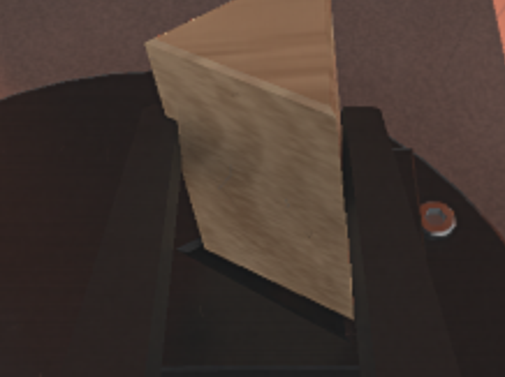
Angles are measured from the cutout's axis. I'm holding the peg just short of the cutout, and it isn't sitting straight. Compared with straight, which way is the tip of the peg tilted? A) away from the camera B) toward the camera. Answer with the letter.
B

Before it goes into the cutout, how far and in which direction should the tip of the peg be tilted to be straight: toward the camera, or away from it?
2° away from the camera

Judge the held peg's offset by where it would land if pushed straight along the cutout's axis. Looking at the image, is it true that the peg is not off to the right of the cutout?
No

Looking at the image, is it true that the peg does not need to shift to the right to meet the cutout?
Yes

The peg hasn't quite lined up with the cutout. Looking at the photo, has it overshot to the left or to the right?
It has overshot to the right.

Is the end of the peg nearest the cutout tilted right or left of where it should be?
right

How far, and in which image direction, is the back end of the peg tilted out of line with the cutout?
7° to the left

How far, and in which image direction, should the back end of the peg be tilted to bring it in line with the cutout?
7° to the right
